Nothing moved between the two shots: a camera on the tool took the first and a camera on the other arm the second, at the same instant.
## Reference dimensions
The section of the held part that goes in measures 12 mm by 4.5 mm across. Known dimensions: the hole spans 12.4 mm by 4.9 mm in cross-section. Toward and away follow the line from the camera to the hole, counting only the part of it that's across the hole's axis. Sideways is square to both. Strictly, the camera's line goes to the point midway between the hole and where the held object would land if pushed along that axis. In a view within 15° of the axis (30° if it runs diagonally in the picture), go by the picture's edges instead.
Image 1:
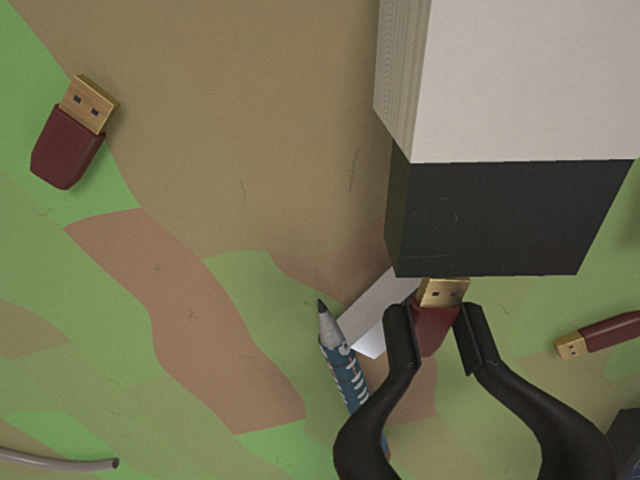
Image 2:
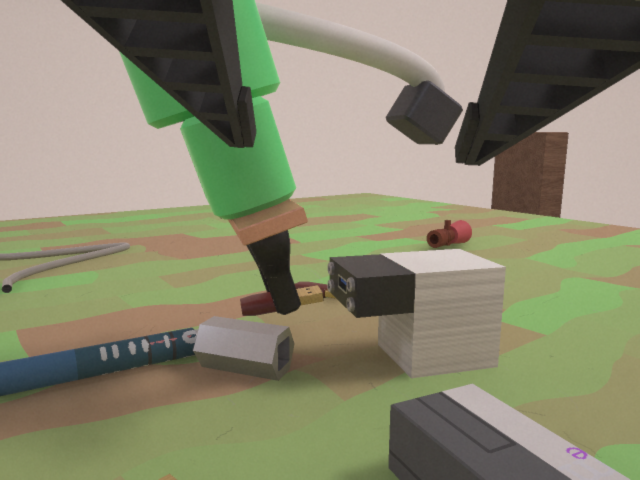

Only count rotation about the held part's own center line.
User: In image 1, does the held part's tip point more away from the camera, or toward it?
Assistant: toward
